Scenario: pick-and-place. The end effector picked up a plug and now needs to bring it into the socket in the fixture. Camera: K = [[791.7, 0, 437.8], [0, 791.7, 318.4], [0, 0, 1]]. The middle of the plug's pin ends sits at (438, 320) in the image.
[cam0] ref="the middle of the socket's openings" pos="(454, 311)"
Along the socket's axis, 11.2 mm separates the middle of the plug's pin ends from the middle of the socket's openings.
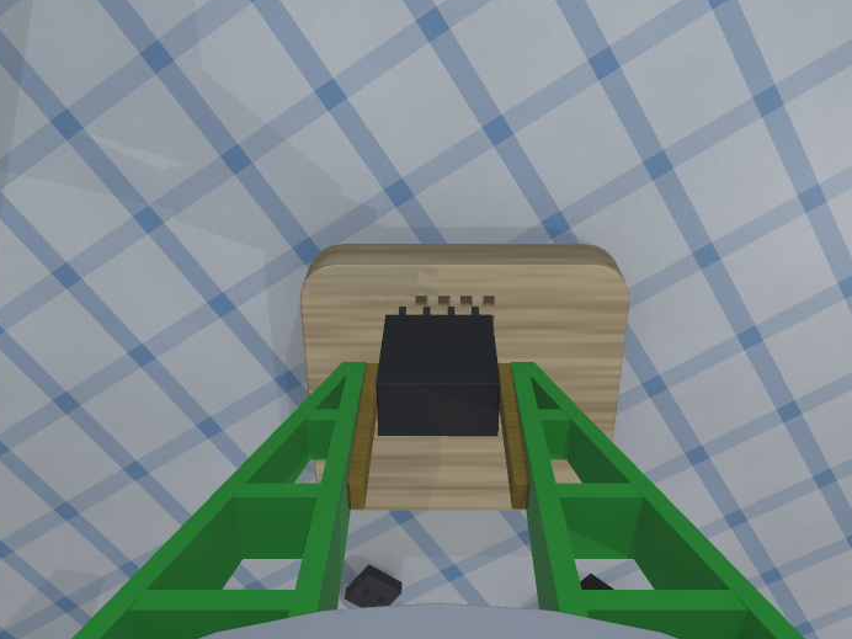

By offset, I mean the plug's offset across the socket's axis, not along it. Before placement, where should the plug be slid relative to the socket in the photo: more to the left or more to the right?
It should be slid more to the right.
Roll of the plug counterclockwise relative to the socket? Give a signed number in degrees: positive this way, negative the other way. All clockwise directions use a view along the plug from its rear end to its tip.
0
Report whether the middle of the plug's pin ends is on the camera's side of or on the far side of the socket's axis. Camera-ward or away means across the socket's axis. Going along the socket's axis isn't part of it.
Camera's side
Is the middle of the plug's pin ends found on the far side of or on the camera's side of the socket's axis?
Camera's side
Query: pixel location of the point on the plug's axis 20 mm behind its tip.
(438, 368)
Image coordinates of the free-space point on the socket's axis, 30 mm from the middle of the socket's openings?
(457, 380)
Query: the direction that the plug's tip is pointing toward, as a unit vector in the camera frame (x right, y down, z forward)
[0.00, -0.45, 0.89]
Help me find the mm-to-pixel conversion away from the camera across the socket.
3.9
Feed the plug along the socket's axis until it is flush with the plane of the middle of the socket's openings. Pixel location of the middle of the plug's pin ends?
(438, 297)
